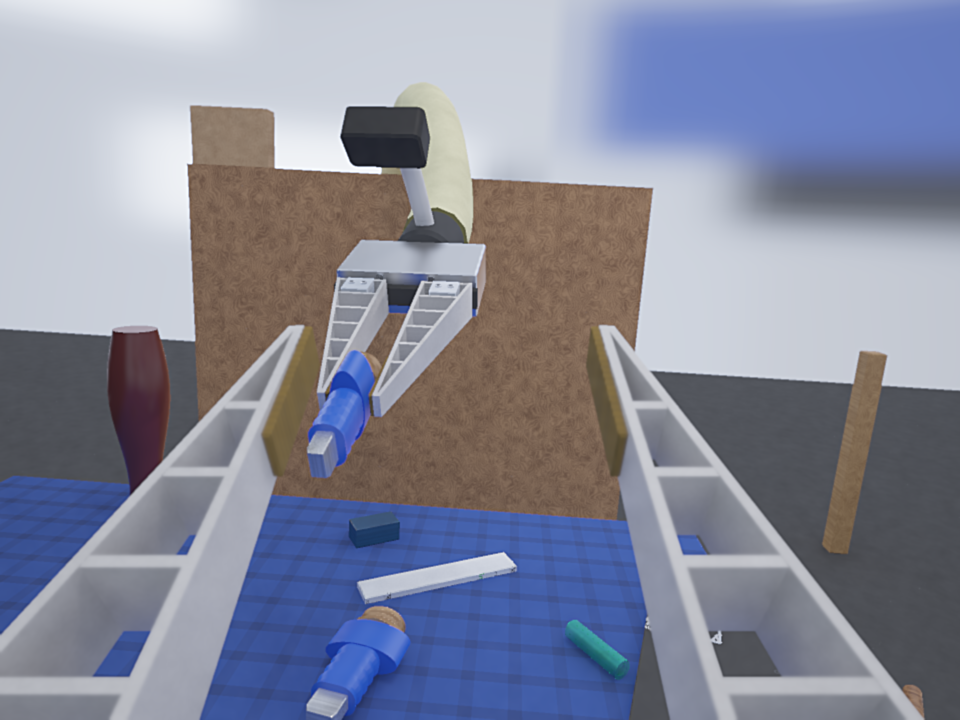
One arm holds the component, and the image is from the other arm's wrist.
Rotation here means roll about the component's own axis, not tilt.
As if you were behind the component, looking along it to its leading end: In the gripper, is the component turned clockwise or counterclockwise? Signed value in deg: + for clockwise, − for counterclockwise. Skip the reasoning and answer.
0
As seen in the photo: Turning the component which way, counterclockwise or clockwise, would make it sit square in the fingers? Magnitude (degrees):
0°
